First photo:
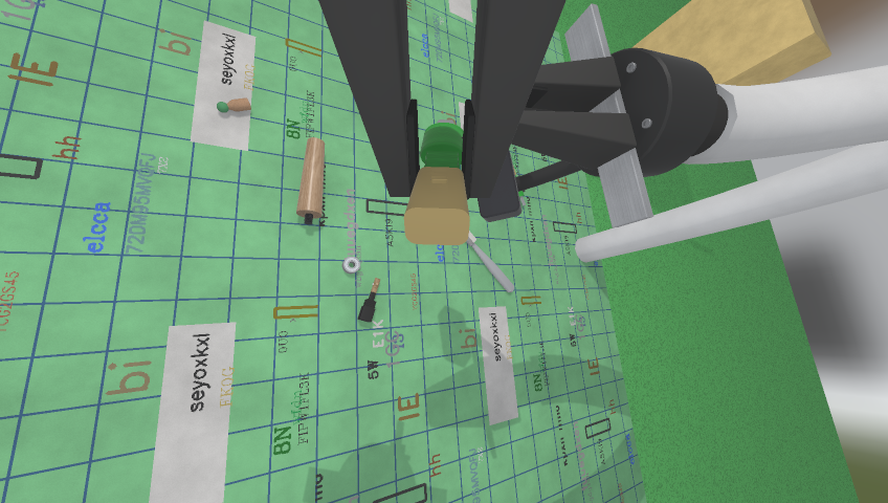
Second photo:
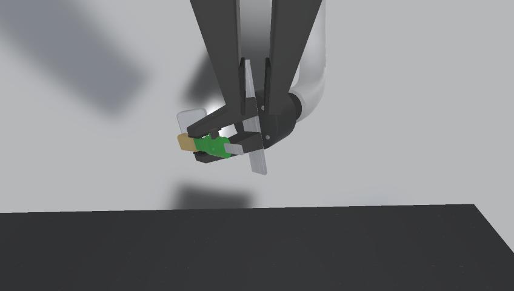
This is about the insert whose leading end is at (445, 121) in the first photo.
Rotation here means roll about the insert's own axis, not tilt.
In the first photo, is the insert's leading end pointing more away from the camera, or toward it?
Away
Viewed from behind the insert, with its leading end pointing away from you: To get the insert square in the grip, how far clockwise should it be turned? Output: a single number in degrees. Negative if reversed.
0
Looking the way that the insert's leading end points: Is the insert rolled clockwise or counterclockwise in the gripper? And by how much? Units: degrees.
0°
